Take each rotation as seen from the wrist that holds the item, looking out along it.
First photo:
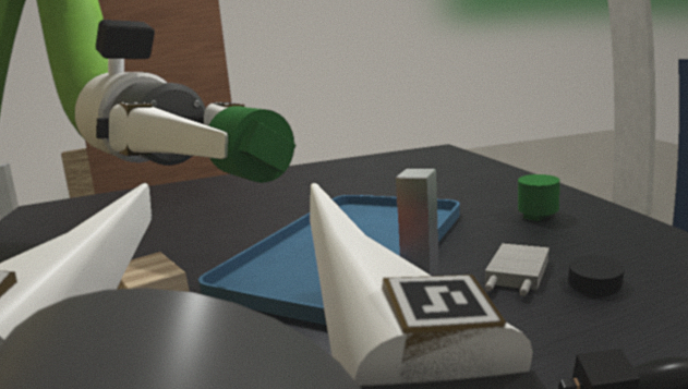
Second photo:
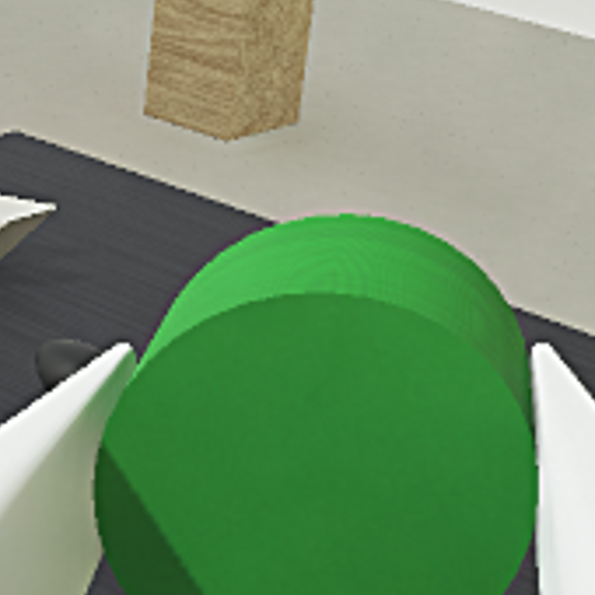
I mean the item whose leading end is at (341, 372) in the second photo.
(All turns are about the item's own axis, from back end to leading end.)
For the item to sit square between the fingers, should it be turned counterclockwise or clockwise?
clockwise
